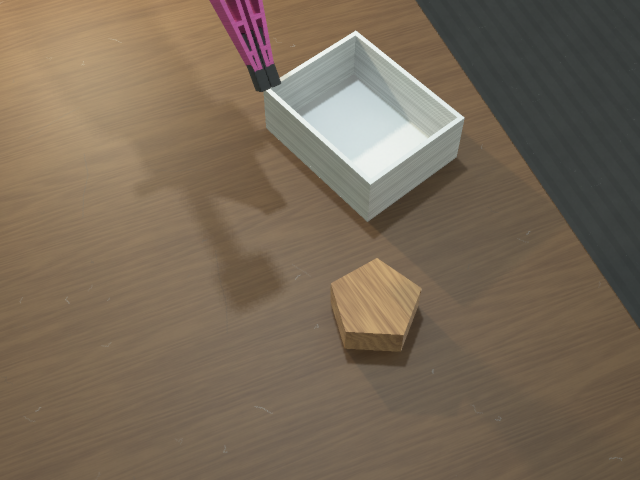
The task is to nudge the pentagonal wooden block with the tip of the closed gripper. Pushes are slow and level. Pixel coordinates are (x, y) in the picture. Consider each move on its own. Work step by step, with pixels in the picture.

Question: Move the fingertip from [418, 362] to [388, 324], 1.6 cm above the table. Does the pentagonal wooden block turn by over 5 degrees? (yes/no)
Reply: Center of mass: [374, 307]
The line of the push goes through the center of mass.
That leaves almost no lever to turn it.
Answer: no

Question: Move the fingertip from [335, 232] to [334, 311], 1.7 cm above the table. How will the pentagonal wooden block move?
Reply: Center of mass: [374, 307]
Looking along the push, its line passes 2.9 cm right of the center of mass.
Pushing on the right turns it counterclockwise.
Answer: It slides, and turns counterclockwise by about 30° (seen from above).

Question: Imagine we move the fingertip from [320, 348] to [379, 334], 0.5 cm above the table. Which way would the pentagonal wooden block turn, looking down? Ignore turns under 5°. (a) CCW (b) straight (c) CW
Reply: Center of mass: [374, 307]
Looking along the push, its line passes 1.9 cm right of the center of mass.
Pushing on the right turns it counterclockwise.
Answer: a
